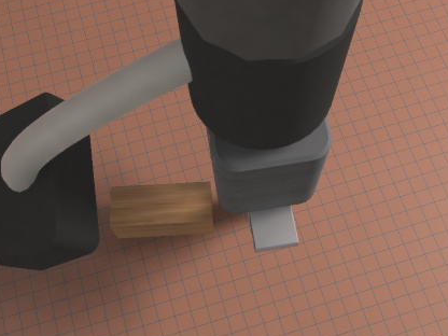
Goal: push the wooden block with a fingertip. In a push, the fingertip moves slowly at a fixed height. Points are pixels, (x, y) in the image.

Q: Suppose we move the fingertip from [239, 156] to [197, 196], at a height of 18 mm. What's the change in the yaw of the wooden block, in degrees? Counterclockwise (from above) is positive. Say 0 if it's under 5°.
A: -27
